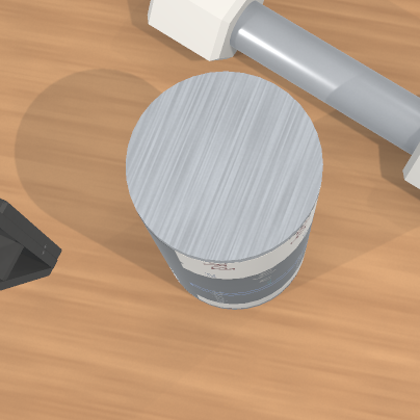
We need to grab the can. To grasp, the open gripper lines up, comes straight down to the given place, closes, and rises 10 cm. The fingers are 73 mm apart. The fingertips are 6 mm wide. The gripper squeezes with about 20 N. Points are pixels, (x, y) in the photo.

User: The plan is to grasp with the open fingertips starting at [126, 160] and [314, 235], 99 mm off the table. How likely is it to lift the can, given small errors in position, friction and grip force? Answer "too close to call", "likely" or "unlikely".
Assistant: likely
